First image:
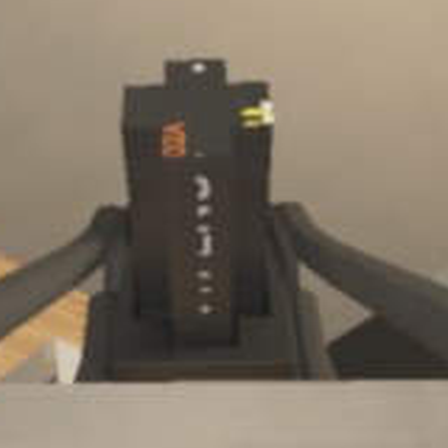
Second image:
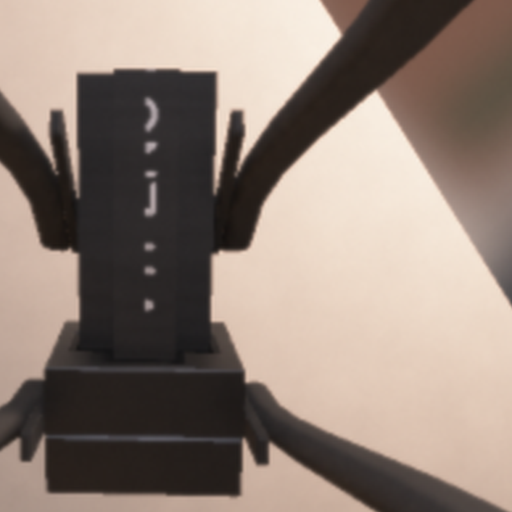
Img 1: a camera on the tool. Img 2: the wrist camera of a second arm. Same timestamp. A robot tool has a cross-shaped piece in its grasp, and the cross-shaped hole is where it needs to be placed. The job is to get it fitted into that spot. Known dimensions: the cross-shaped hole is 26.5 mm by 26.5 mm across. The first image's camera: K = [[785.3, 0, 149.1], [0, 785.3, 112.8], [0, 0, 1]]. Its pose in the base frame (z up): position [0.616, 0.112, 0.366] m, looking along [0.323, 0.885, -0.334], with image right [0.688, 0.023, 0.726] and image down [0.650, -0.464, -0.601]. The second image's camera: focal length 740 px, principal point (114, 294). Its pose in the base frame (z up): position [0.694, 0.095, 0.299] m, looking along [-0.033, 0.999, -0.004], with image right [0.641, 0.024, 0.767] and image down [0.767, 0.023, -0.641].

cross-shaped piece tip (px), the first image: (201, 288)
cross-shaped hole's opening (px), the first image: (201, 288)
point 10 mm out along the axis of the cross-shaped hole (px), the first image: (200, 258)
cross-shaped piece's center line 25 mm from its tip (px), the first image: (198, 206)
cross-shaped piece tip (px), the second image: (144, 341)
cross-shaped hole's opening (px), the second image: (144, 341)
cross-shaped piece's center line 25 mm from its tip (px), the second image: (145, 213)
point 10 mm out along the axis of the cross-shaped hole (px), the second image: (144, 292)
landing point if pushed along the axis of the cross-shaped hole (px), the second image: (144, 341)
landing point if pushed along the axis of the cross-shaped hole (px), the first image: (201, 288)
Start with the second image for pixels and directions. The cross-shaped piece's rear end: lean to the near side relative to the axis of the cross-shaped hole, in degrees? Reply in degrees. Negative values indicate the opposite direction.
0
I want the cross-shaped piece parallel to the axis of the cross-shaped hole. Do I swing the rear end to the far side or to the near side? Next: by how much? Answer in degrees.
0°
